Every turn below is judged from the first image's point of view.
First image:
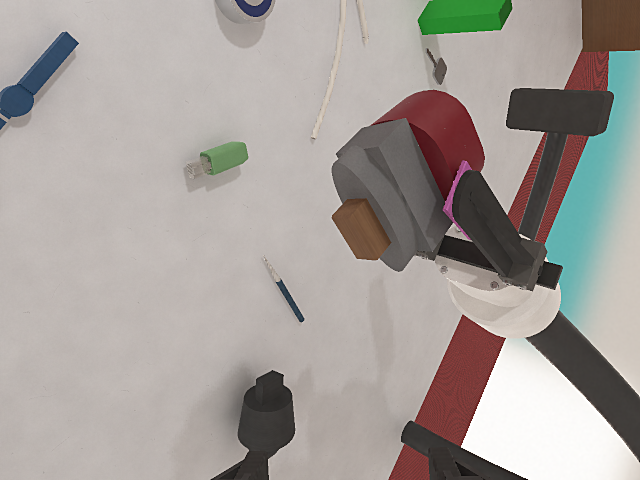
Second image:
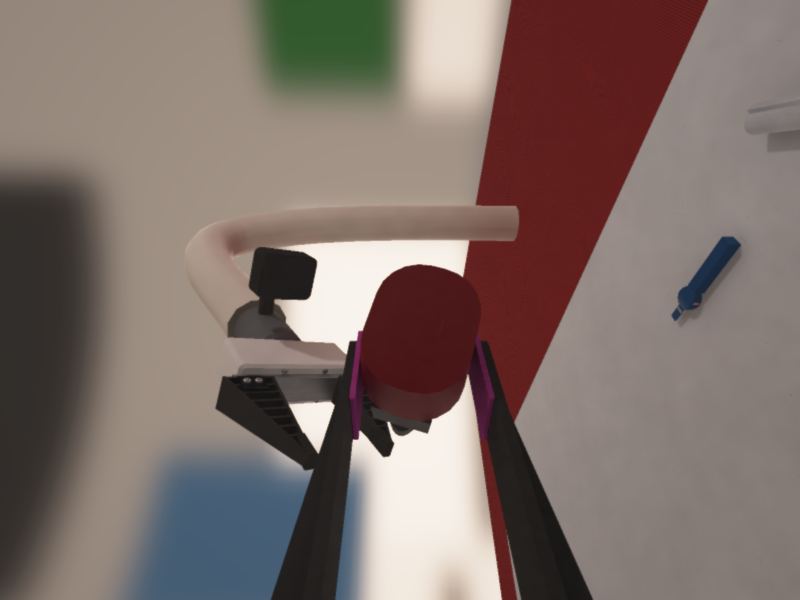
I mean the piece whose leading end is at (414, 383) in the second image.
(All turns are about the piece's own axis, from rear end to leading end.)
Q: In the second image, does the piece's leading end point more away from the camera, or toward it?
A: Away
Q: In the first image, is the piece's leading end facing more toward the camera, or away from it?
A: Toward
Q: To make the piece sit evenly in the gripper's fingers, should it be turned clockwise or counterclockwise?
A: Clockwise
